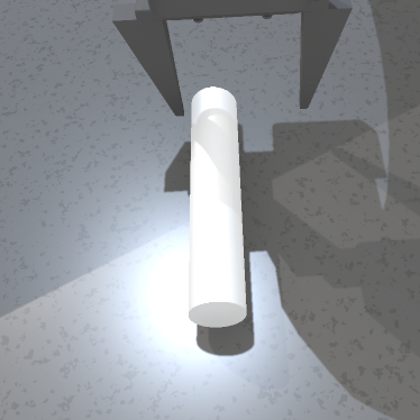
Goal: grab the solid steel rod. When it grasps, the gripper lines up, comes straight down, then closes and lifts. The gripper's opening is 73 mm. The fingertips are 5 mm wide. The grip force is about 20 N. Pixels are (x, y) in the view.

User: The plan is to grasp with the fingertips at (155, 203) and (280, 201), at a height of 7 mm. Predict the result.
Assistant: It's held firmly, and lifts cleanly.
